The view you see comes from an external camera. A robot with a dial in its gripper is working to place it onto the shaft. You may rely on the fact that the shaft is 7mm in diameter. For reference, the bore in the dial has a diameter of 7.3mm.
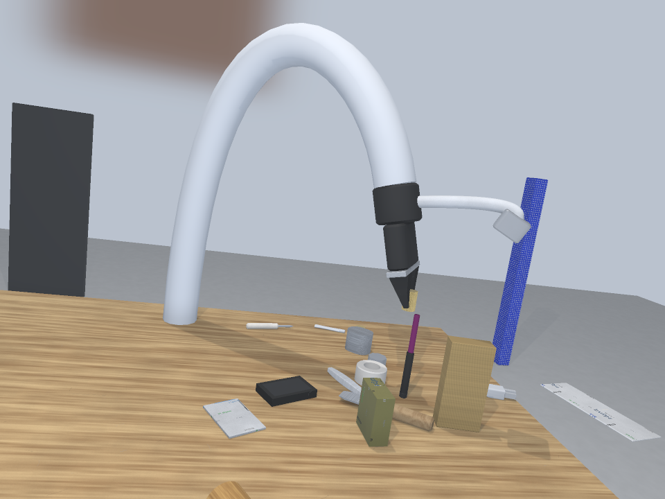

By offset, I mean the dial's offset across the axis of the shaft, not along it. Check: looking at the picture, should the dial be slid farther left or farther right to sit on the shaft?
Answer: Farther right
